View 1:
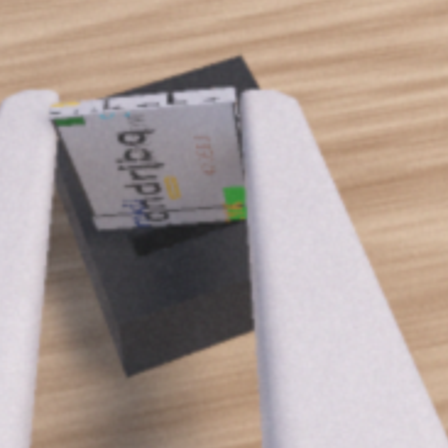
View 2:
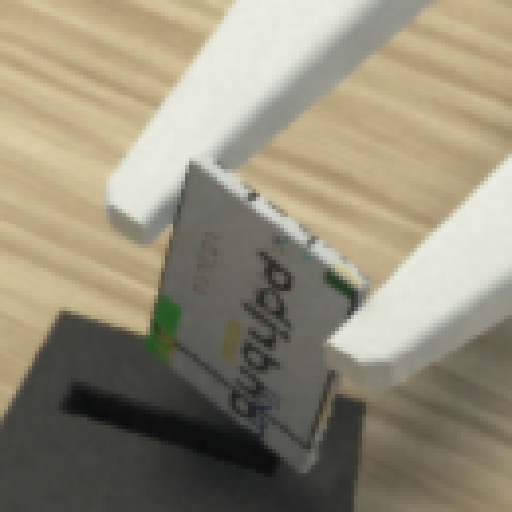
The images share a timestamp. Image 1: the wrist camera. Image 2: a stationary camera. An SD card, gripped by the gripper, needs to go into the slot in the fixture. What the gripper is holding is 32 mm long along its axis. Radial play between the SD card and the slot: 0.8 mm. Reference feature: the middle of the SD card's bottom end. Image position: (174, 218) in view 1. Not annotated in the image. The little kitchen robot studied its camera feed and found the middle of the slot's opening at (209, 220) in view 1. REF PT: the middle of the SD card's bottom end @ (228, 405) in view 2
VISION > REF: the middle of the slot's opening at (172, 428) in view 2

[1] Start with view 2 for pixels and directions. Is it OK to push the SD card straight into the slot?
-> No. Tilt the SD card's upper end 7° left, pivoting on its lower end. Twist it 20° counterclockwise, as seen from its upper end. Shift the SD card 6.1 mm left and 1.0 mm farther from the camera. Then slide it straight in.
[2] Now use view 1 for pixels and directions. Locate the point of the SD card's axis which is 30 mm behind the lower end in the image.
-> (143, 110)
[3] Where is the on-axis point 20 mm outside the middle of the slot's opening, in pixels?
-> (209, 148)
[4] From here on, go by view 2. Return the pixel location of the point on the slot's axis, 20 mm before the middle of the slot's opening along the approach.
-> (180, 309)
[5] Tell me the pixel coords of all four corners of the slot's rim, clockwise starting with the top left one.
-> (74, 384), (283, 449), (273, 473), (62, 407)
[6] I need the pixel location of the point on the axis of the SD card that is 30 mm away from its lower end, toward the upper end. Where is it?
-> (276, 229)
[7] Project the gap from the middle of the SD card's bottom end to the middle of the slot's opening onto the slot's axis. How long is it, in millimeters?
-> 5.7 mm
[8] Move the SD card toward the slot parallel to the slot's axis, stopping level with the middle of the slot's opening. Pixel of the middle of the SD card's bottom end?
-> (225, 438)
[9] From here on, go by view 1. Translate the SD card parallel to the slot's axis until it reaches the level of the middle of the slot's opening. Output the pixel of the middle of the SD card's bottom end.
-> (175, 236)
